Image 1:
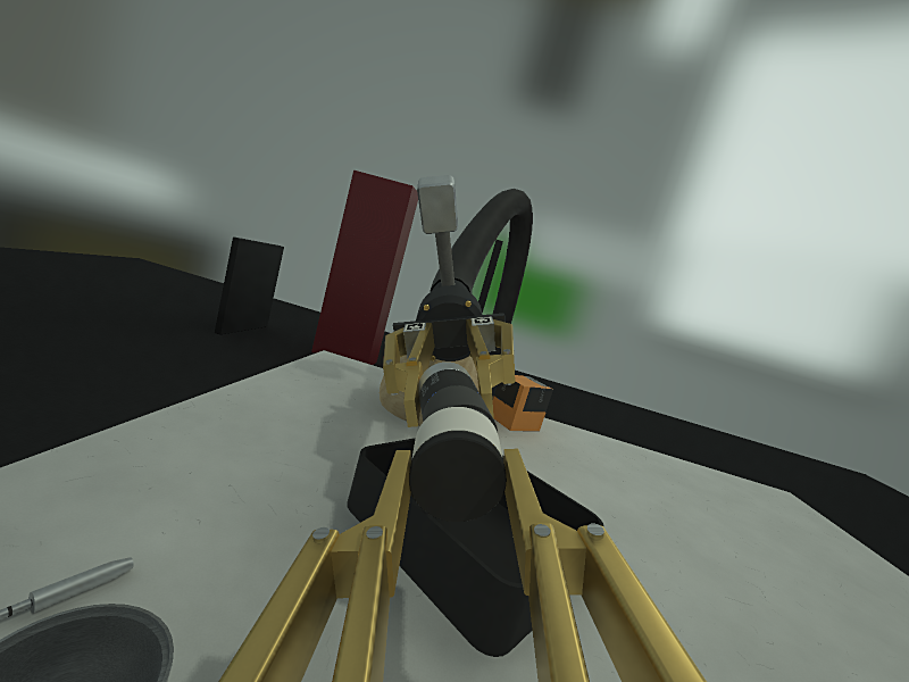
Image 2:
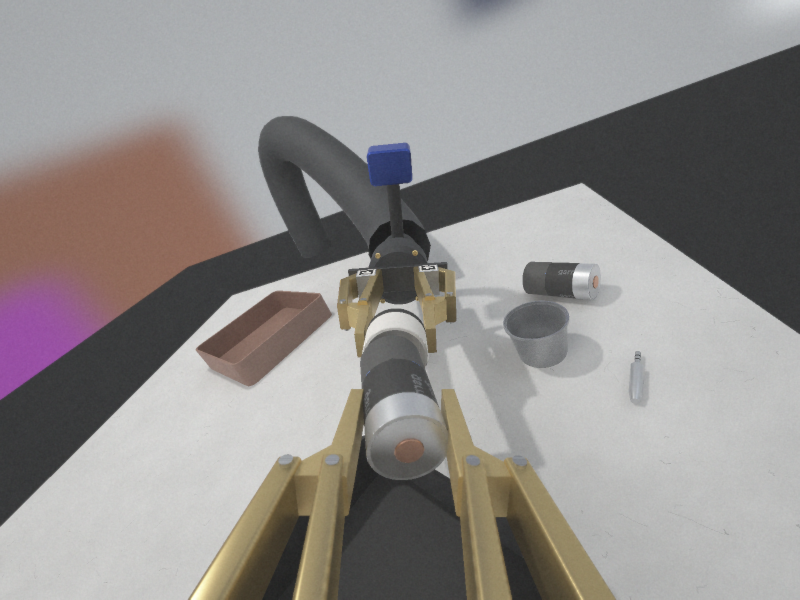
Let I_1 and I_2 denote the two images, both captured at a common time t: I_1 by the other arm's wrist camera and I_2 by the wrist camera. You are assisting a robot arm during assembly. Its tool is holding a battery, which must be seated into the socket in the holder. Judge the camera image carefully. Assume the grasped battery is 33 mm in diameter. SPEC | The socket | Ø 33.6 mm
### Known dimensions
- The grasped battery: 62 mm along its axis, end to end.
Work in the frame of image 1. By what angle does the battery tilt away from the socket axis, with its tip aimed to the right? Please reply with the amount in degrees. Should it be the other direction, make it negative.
9
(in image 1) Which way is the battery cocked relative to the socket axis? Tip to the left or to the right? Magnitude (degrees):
right, 9°
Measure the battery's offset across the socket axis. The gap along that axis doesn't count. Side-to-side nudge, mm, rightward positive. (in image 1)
-3 mm
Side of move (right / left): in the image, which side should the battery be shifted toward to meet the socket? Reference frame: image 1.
Left
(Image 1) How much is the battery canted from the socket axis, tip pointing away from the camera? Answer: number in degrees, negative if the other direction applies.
-1
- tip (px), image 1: (462, 438)
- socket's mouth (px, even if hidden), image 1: (457, 444)
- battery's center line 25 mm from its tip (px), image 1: (454, 414)
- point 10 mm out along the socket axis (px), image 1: (457, 433)
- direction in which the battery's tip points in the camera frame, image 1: [0.15, 0.24, -0.96]
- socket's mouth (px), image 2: (395, 356)
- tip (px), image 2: (390, 361)
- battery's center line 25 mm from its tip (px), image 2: (396, 390)
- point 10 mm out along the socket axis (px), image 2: (394, 366)
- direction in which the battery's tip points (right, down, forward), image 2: [-0.15, -0.37, 0.92]
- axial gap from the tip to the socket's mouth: 5 mm
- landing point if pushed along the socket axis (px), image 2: (390, 356)
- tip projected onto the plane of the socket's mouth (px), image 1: (462, 444)
